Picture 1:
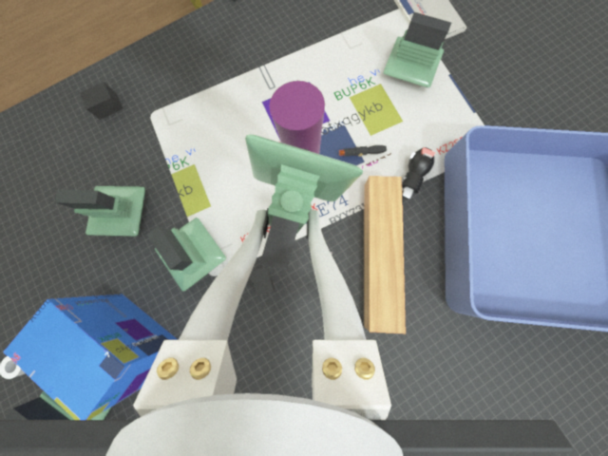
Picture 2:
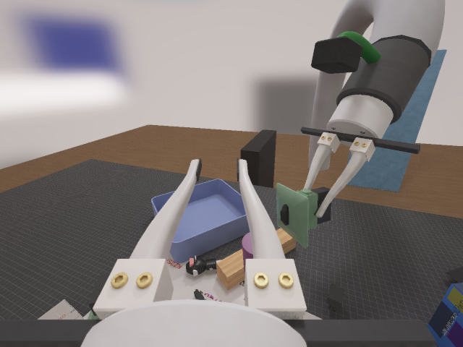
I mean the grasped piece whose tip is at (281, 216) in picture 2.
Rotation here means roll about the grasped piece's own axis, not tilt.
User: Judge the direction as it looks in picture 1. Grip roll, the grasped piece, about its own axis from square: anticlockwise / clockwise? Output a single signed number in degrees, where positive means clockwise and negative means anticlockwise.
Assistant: 7
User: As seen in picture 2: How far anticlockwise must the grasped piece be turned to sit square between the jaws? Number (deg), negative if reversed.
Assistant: -7
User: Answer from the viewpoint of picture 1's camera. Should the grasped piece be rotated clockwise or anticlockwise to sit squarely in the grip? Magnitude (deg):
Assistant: 7° anticlockwise
